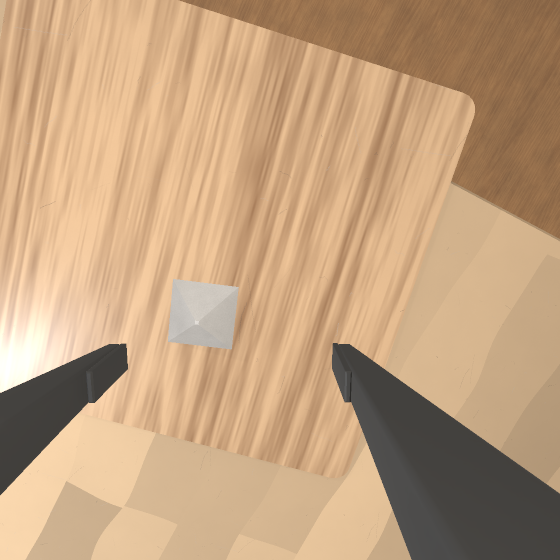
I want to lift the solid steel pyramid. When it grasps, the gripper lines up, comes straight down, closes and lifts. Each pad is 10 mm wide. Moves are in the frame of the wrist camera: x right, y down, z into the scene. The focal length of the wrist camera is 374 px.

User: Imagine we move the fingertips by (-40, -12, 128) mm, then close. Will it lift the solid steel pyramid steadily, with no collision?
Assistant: No
